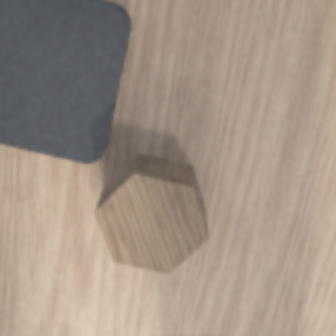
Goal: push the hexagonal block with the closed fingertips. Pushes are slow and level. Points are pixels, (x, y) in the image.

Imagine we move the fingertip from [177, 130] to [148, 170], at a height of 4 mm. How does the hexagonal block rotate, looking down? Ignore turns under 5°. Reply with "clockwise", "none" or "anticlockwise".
anticlockwise
